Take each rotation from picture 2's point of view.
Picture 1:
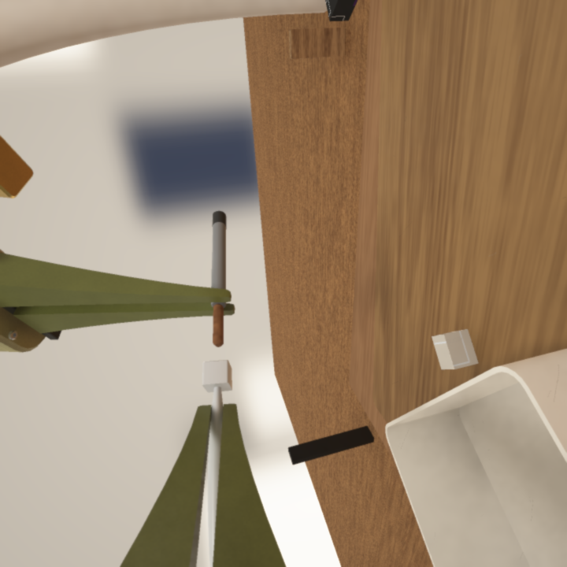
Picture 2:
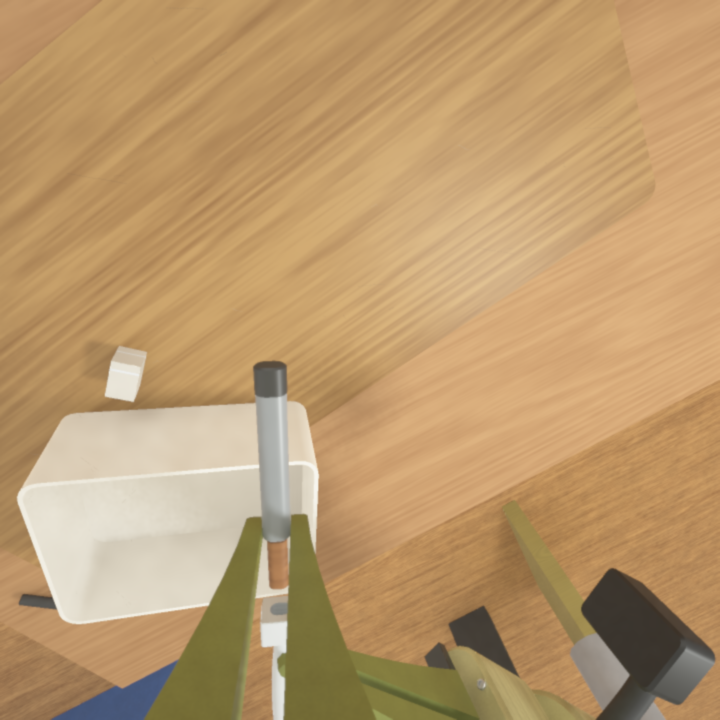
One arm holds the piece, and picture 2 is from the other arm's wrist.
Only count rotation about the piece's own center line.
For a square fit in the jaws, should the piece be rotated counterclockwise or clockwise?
Counterclockwise
